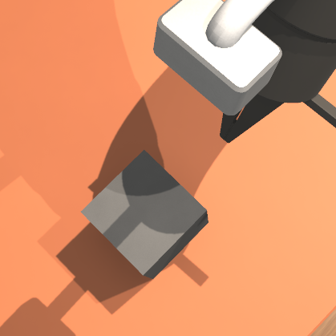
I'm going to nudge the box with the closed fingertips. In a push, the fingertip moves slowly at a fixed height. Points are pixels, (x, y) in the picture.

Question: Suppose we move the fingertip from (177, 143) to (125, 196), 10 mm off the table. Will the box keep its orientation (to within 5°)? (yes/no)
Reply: no
